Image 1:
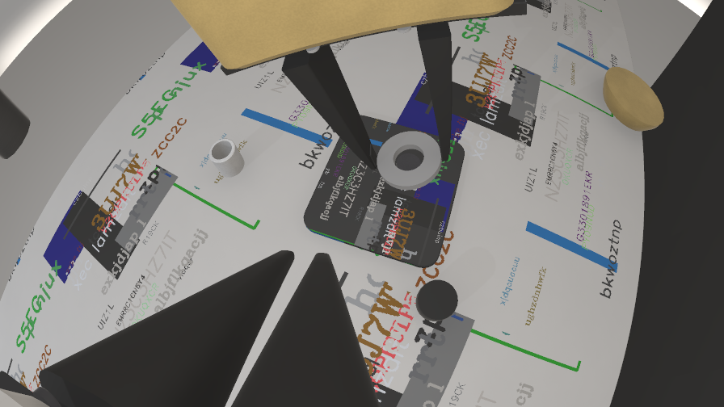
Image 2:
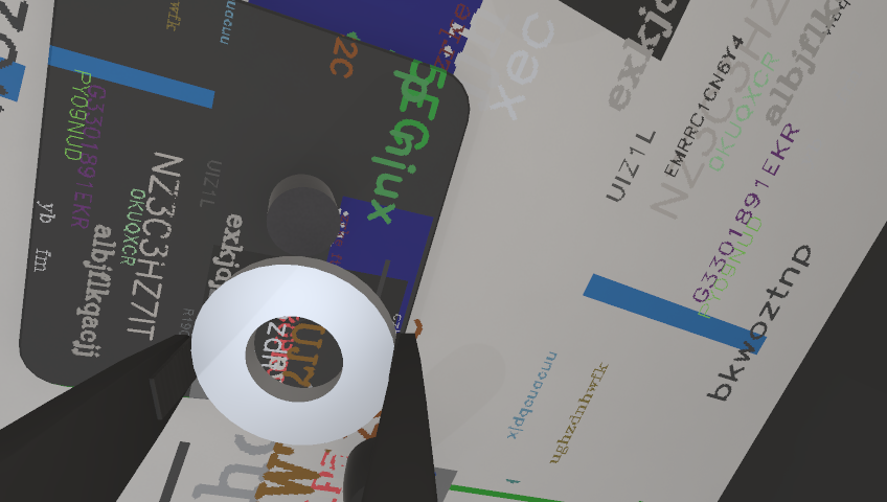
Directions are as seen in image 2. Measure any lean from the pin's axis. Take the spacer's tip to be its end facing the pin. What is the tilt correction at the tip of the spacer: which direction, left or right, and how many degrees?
Left, 16°
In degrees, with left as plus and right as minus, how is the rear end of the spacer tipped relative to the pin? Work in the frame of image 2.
+16°
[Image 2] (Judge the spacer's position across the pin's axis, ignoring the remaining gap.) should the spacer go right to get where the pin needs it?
yes
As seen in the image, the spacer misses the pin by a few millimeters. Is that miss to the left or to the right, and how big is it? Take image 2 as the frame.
To the left, 3 mm
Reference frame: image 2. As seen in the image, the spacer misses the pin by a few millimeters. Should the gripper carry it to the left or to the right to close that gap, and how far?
To the right, 3 mm
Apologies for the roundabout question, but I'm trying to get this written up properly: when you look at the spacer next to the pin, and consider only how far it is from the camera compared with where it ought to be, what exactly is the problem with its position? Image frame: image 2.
It's too far from the camera
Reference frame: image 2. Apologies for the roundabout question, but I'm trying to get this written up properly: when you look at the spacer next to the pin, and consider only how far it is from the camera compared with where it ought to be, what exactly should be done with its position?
Move it closer to the camera
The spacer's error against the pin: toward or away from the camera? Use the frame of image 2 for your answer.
Away
